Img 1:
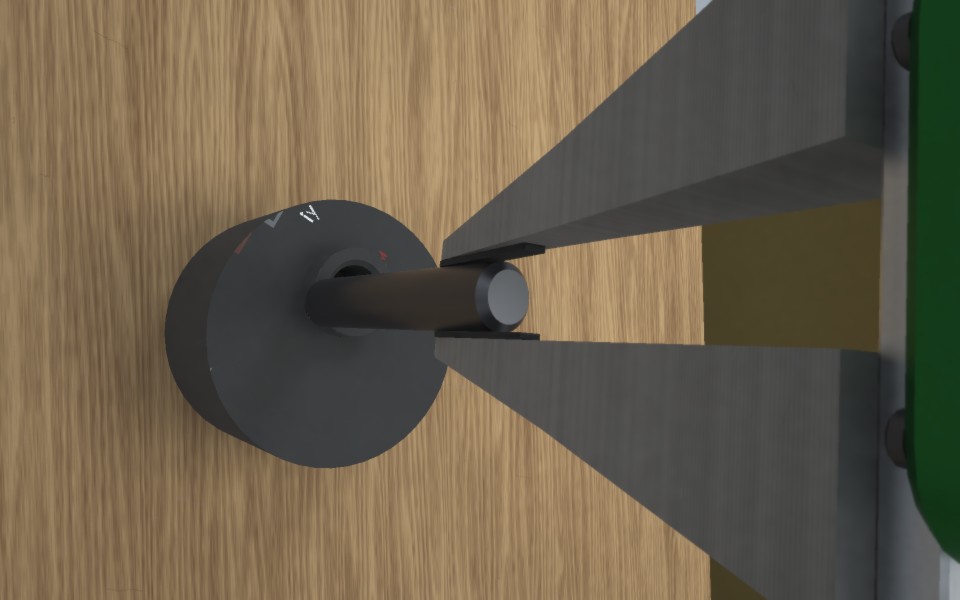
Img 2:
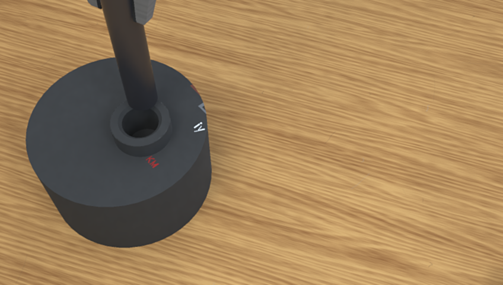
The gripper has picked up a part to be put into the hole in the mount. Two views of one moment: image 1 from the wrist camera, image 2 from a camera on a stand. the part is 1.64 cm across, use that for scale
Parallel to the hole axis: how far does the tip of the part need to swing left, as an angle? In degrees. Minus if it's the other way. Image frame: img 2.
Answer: 0
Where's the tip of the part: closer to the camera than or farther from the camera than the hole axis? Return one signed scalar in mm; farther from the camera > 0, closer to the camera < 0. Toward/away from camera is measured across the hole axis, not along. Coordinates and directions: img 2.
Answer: 12
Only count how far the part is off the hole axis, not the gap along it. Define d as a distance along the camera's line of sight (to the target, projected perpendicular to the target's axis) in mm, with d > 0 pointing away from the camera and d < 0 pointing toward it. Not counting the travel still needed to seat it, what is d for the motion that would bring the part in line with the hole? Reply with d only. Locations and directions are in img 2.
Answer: -12
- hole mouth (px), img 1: (357, 292)
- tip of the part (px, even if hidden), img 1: (325, 303)
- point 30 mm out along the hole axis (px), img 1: (403, 289)
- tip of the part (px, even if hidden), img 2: (142, 100)
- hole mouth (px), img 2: (139, 120)
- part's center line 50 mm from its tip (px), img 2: (128, 37)
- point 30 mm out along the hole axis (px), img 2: (130, 85)
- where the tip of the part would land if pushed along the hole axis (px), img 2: (143, 100)
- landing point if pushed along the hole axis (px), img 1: (325, 303)
